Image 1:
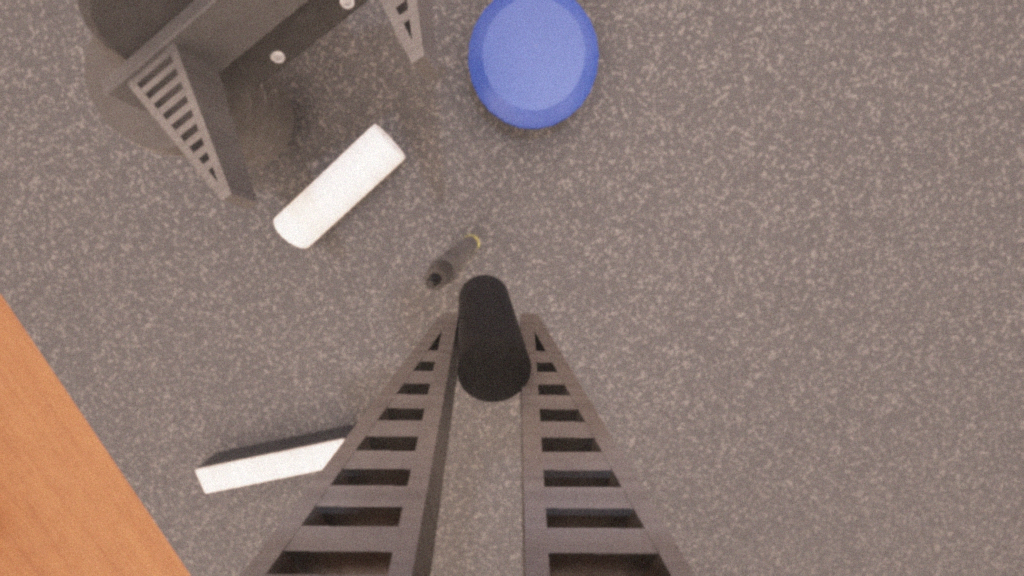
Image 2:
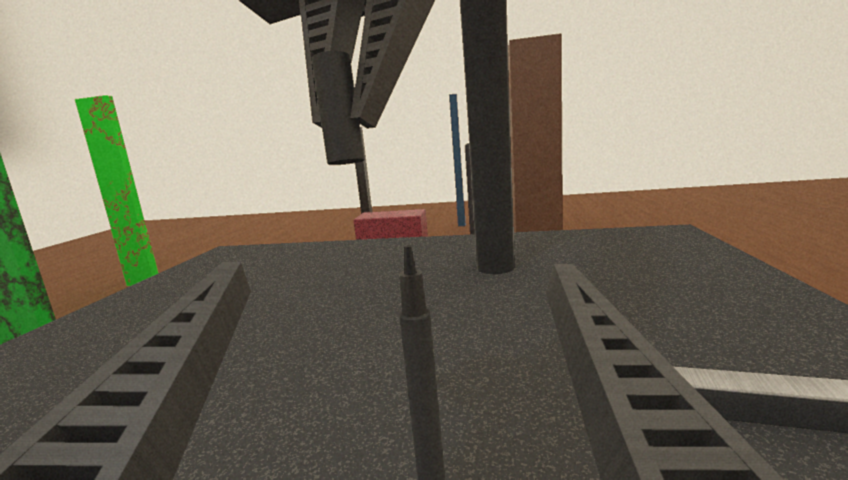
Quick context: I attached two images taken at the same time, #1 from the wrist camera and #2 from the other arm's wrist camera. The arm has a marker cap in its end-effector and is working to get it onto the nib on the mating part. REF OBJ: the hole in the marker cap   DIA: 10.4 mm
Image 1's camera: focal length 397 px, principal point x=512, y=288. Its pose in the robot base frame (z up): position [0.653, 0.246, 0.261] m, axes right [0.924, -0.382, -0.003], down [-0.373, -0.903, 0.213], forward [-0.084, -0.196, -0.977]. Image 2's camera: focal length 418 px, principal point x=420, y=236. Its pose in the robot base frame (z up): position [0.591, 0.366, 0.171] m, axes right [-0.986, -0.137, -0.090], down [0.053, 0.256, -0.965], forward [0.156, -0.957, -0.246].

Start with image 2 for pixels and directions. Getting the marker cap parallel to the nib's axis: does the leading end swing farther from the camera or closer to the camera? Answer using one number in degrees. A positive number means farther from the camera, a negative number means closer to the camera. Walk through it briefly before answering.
Leading end at x=346, y=162
30 mm back along its center line: x=333, y=73
If it were straight, that would be at x=333, y=69
The difference has a component of 2.7 px farther from the camera
At about 0.5 px/mm, that's 2.7 / 0.5 = 5.4 mm
Its rear end leans asin(5.4 / 30) = 10° that way, so its leading end points closer to the camera
So: 10
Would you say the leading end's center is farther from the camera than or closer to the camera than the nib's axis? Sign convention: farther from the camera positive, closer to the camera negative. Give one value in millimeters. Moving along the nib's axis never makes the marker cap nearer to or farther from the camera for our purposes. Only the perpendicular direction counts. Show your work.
Image 2: leading end at x=346, y=162, nib at x=407, y=246
Image 1: leading end at x=483, y=298, nib at x=429, y=284
Let g be the gap along the axis, d the offset away from image 2's camera, and s the offset to the right in image 2
s ≈ -17.4 mm
In image 2 it looks 30.5 mm out along the axis: 0.96 g + 0.27 d + 0.02 s = 30.5
In image 1 it looks 12.2 mm across the axis (right is positive): 0.99 d - 0.12 s = 12.2
Solving: g = 29.3 mm, d = 10.2 mm
So: 10.2
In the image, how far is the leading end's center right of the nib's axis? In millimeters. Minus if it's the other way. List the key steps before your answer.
Leading end at x=346, y=162, nib at x=407, y=246
Gap along the axis ≈ 29.2 mm
Pushed straight on, it lands at x=357, y=244
Its miss has a component of 50.2 px left
Scale that way ≈ 2.88 px/mm
Offset = 50.2 / 2.88 = 17.4 mm
So: -17.4
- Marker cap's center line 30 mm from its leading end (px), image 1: x=492, y=356
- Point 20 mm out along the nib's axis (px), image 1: x=415, y=299
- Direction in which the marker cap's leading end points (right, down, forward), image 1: [-0.12, -0.33, 0.93]
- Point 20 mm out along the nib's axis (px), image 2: x=401, y=187
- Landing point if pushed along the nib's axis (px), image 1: x=490, y=277
